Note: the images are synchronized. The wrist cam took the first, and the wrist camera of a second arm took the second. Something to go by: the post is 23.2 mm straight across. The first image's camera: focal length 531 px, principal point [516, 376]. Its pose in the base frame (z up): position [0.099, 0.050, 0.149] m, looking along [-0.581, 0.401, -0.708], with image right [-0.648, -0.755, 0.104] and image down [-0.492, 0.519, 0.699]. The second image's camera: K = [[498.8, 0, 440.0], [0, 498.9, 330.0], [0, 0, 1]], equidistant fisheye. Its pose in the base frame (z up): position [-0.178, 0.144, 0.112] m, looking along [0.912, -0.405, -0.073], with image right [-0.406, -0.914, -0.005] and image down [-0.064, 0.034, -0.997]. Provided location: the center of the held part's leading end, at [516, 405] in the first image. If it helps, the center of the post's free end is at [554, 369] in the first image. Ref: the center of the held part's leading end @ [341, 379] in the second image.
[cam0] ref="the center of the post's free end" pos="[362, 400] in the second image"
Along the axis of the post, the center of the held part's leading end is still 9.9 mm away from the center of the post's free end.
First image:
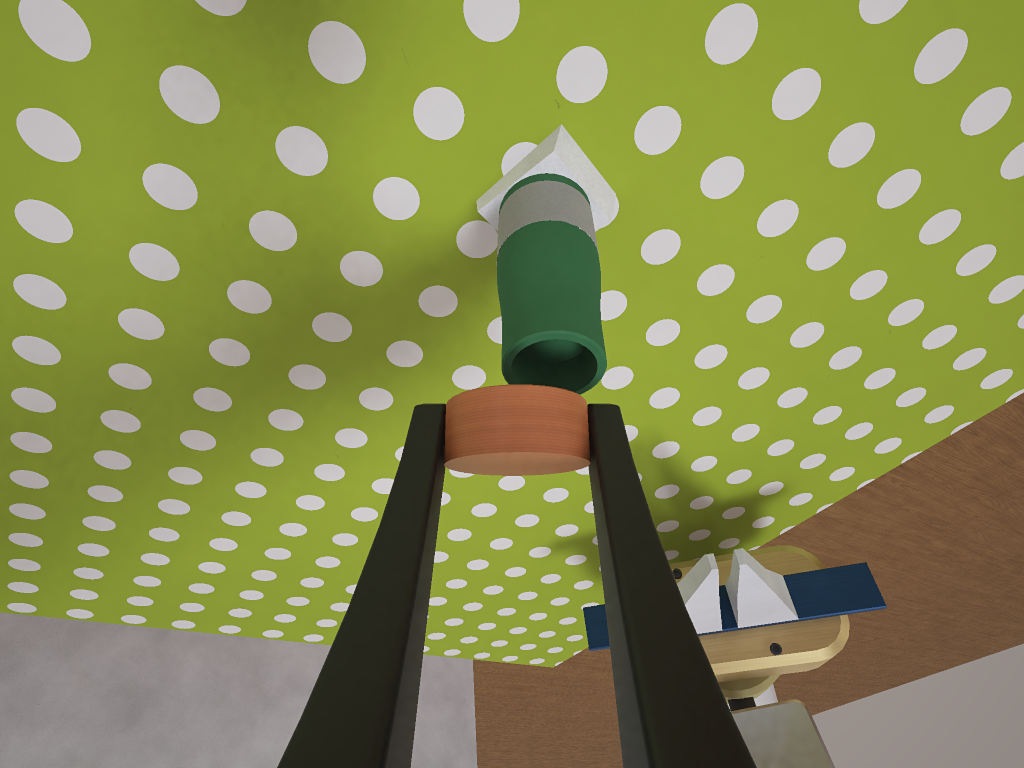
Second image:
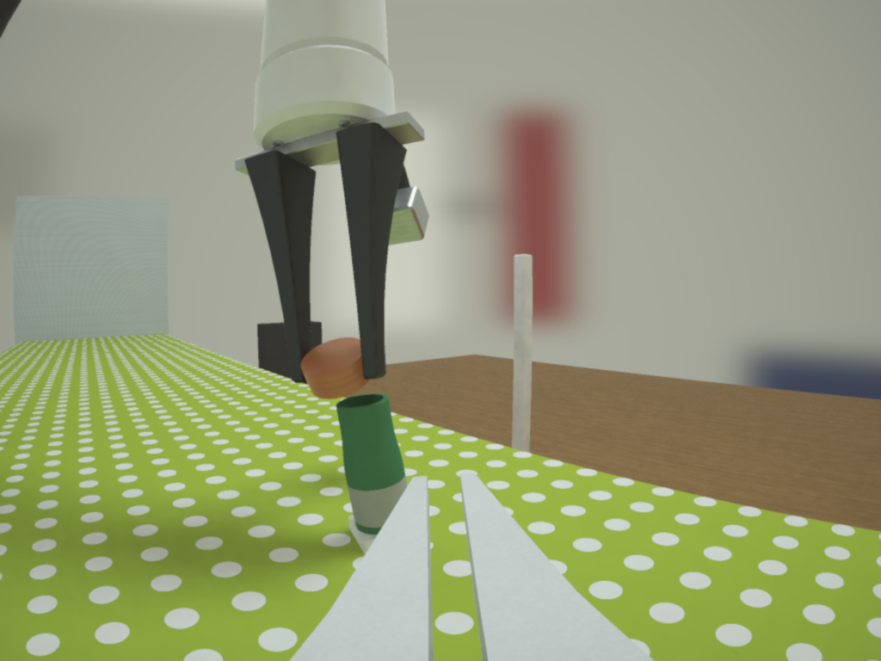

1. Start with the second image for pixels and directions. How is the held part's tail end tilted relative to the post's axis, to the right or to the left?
Left

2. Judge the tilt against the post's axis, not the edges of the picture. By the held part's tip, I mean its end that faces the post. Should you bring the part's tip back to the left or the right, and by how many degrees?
The left, 9.5°

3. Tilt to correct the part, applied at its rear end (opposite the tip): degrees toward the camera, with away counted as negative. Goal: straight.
-19.5°

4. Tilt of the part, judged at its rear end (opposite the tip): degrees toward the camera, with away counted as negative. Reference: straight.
19.5°

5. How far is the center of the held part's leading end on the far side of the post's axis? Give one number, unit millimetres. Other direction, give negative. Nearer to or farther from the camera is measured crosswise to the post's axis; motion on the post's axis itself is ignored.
3.9

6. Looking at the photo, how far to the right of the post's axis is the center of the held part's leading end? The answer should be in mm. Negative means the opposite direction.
-7.2

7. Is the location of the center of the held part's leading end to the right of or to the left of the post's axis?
Left
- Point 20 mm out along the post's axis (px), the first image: [558, 446]
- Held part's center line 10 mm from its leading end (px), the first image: [517, 453]
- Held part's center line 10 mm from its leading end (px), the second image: [334, 360]
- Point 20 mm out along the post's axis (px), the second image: [354, 355]
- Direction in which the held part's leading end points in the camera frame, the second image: [0.21, 0.86, 0.47]
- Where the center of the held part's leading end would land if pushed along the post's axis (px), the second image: [345, 400]
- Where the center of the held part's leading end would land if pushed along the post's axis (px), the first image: [516, 369]
